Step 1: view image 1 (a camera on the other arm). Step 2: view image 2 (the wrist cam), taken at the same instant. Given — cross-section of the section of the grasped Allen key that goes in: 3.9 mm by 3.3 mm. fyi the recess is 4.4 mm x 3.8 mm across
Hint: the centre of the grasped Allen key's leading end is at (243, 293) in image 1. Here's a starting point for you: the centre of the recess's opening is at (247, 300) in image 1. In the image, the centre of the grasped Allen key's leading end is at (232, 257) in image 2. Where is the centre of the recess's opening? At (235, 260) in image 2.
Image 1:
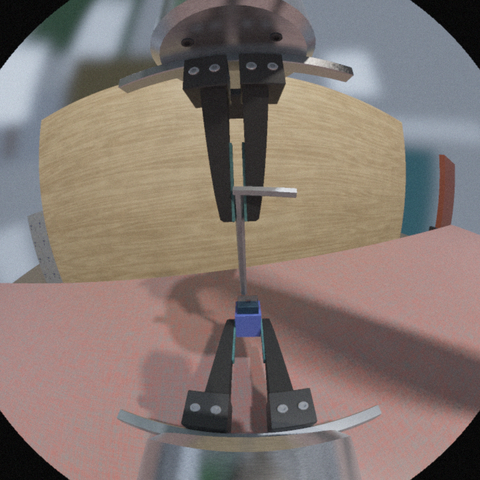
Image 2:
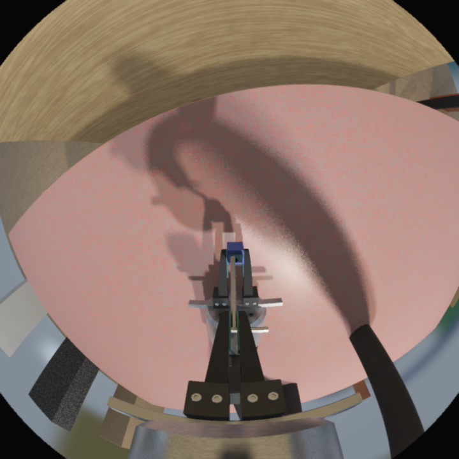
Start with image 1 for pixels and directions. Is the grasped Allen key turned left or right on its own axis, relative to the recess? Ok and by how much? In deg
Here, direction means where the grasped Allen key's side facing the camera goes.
Can't tell exactly from this view: probably between 21.0° left and 38.0° right. I'd look again from closer, or from another side.
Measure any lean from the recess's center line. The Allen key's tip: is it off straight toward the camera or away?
Away, by 18.8°.
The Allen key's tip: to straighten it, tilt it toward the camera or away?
Toward, by 18.8°.
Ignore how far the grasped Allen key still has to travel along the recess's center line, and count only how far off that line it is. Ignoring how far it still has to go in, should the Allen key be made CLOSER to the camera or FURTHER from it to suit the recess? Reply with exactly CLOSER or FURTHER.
CLOSER
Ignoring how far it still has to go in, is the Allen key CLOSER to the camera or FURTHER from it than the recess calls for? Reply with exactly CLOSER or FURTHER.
FURTHER
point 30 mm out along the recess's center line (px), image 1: (246, 253)
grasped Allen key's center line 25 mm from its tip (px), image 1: (242, 263)
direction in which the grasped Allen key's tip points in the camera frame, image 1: [0.05, 0.80, 0.60]
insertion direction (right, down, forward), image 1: [0.04, 0.95, 0.31]
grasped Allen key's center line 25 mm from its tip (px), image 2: (233, 281)
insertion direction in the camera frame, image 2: [0.01, -0.33, 0.94]
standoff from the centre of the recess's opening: 2 mm
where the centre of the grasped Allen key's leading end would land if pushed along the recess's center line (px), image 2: (232, 255)
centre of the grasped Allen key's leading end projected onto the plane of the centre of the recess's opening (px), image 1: (243, 296)
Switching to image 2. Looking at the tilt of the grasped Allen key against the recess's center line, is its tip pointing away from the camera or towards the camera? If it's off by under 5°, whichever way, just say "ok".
towards
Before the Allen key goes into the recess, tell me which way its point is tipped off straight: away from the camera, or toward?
Toward
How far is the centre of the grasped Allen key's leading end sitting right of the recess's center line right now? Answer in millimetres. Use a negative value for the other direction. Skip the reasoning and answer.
-2
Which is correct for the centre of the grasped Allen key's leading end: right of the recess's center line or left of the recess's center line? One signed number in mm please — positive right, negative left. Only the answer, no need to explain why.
-2
